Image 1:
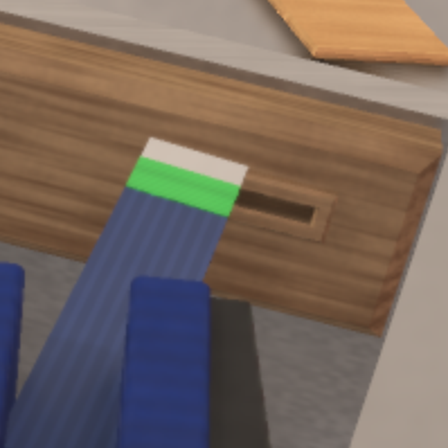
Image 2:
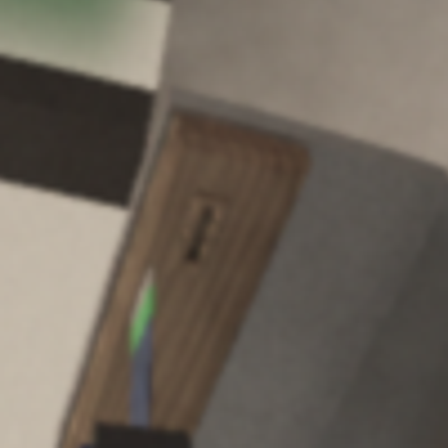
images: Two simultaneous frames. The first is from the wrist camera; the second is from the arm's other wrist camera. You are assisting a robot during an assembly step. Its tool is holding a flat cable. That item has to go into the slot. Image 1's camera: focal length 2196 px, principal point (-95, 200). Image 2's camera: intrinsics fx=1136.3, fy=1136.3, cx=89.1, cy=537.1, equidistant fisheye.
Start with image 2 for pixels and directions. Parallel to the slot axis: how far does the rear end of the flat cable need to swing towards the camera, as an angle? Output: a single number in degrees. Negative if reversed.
6
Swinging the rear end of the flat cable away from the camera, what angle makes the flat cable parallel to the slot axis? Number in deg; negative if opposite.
-6
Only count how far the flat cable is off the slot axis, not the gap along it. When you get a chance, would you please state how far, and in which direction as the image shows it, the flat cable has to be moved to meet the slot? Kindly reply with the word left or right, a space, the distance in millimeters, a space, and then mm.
right 8.5 mm
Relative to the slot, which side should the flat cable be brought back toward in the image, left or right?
Right
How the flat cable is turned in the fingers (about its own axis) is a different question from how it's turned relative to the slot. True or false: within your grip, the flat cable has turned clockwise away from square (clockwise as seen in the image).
True
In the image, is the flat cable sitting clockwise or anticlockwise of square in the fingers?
clockwise
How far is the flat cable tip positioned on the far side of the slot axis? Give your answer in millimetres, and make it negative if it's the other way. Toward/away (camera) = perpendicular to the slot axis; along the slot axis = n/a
4.4
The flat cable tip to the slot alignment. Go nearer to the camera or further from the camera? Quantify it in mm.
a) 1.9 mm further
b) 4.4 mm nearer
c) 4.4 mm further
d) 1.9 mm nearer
b
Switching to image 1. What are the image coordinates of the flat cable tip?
(198, 155)
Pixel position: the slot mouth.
(259, 204)
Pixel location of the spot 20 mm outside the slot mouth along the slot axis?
(245, 311)
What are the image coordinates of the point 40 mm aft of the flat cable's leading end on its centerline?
(94, 381)
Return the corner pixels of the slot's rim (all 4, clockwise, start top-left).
(207, 183), (315, 209), (310, 225), (203, 199)
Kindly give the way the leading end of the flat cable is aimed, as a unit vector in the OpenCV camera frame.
[0.30, -0.43, 0.85]
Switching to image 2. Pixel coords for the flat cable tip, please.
(144, 288)
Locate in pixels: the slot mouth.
(201, 236)
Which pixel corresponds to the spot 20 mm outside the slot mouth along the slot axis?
(206, 318)
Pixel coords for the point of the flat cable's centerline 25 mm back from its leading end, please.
(139, 417)
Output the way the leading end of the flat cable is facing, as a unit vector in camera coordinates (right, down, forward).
[0.05, -0.82, 0.58]
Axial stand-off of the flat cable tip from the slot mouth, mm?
6.7 mm
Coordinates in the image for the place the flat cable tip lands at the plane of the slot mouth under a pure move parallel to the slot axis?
(144, 262)
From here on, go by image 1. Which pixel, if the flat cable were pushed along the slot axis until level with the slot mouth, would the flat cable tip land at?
(204, 123)
